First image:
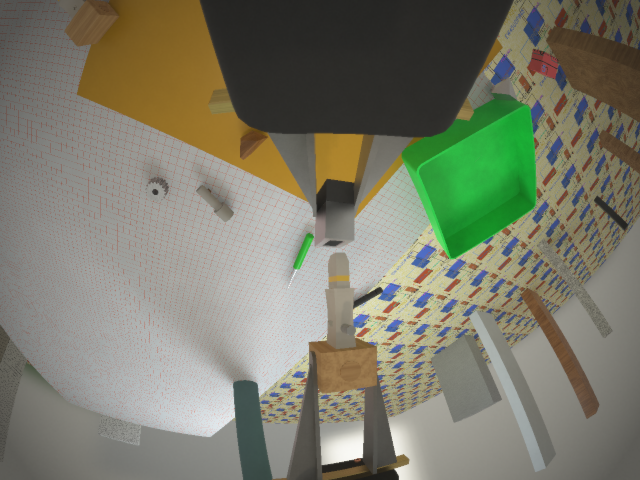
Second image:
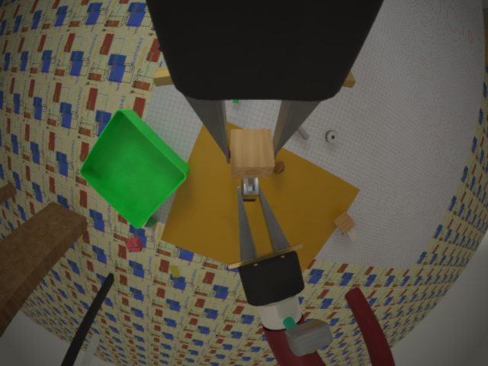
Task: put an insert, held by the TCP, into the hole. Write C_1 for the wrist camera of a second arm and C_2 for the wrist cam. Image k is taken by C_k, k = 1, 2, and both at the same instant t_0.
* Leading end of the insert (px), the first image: (337, 253)
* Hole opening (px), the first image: (333, 243)
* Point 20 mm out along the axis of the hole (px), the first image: (332, 276)
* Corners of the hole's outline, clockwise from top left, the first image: (322, 245), (330, 240), (344, 241), (335, 246)
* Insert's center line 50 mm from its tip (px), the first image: (340, 334)
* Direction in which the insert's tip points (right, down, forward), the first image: [-0.03, -0.98, 0.18]
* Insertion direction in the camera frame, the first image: [0.03, -0.98, 0.20]
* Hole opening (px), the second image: (250, 183)
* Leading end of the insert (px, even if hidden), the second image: (248, 181)
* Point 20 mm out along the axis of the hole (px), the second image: (253, 177)
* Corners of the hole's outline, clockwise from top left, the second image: (247, 175), (254, 175), (254, 190), (247, 190)
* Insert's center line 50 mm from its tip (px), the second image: (250, 163)
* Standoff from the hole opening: 6.0 mm
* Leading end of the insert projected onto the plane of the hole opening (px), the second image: (248, 182)
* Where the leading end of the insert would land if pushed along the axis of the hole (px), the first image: (337, 244)
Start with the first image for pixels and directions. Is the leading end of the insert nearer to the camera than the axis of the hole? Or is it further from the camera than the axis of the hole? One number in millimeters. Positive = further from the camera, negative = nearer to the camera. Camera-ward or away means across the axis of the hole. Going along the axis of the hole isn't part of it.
+1.2
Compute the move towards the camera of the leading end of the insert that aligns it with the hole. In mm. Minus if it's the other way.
+1.2
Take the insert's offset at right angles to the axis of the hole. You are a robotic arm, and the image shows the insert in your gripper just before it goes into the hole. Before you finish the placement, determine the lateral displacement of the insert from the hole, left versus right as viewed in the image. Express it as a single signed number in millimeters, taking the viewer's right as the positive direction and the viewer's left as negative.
+2.9 mm
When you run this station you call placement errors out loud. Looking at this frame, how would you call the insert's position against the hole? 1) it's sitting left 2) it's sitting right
2
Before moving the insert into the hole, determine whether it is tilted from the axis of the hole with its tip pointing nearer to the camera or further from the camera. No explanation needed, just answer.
Nearer
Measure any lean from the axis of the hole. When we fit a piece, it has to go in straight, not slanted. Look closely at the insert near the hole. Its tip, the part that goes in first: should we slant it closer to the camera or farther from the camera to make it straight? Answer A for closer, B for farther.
B
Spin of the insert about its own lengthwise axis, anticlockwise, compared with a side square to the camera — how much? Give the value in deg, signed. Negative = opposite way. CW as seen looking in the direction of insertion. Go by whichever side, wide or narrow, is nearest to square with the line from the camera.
-17
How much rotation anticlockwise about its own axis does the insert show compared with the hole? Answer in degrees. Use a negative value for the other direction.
0
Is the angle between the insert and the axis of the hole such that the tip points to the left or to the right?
Left
